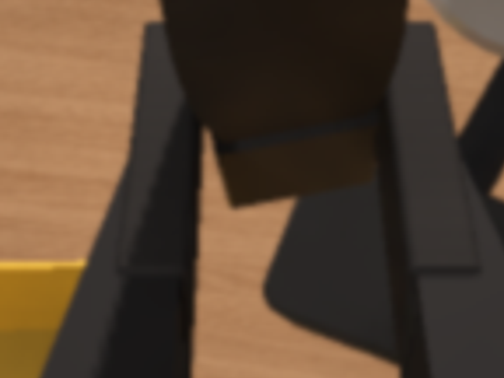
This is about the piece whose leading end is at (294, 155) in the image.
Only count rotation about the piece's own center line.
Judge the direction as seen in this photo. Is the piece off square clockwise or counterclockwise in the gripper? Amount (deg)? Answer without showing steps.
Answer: Counterclockwise, 11 deg
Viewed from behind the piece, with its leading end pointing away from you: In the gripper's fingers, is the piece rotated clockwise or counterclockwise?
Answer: Counterclockwise
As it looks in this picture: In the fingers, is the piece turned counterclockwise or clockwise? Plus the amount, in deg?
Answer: Counterclockwise, 11 deg
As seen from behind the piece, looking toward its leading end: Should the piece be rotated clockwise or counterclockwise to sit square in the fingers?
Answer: Clockwise
